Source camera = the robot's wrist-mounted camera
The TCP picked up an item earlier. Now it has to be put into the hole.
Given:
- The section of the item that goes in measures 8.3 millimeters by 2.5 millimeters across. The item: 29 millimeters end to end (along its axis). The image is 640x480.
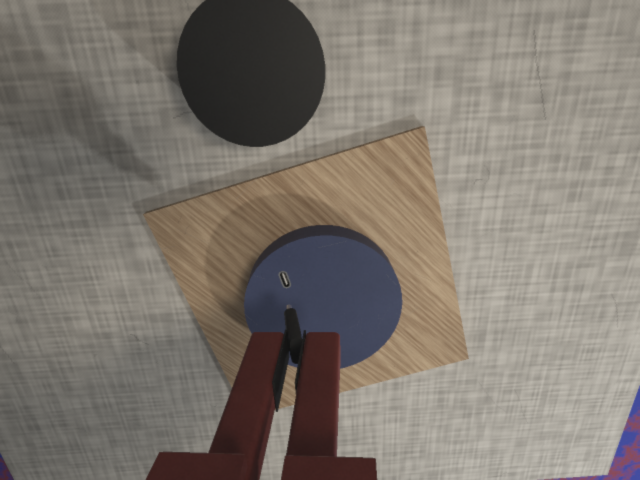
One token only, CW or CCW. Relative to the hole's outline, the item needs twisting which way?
CCW
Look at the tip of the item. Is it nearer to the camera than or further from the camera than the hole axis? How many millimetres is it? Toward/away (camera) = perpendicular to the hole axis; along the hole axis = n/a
Further, 2.8 mm
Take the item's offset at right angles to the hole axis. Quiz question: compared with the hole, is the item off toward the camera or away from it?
Away from it
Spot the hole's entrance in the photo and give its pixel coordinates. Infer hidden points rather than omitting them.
(284, 279)
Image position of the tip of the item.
(289, 312)
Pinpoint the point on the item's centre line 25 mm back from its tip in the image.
(295, 345)
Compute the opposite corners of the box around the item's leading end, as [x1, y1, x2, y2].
[286, 304, 292, 319]
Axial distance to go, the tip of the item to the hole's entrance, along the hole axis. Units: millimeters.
25.3 mm
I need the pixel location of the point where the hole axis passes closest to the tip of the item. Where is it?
(282, 306)
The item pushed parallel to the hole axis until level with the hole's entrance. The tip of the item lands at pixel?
(290, 284)
